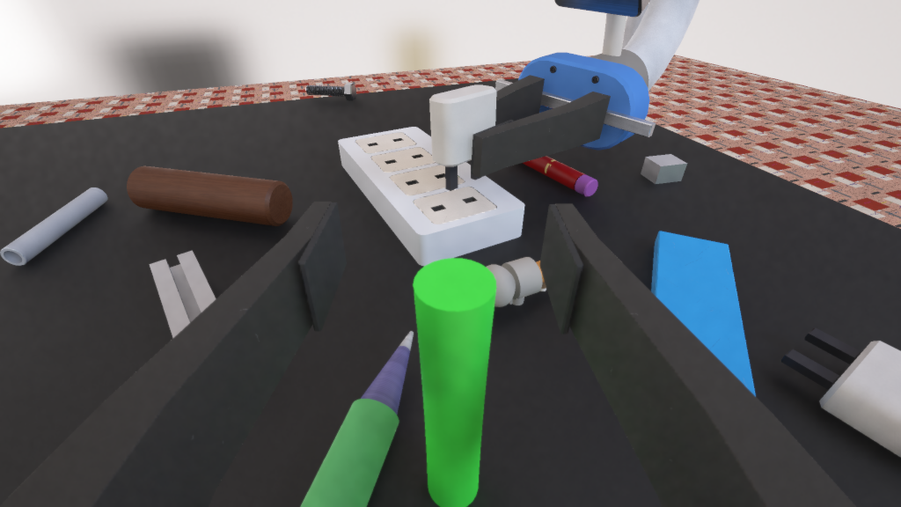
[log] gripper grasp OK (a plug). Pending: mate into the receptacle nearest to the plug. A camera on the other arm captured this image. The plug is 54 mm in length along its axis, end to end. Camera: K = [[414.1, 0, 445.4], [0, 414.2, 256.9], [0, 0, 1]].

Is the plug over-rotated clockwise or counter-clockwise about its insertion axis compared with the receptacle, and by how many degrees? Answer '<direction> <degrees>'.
counter-clockwise 17
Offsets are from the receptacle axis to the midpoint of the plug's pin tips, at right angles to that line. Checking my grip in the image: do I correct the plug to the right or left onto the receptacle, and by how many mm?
Left, 6 mm
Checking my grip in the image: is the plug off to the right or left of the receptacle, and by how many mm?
Right, 6 mm
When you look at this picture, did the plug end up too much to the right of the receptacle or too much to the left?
right
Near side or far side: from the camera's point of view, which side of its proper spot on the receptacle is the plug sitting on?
Far side
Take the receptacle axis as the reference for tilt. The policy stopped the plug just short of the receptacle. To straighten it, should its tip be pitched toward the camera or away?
Its tip should be pitched away from the camera.
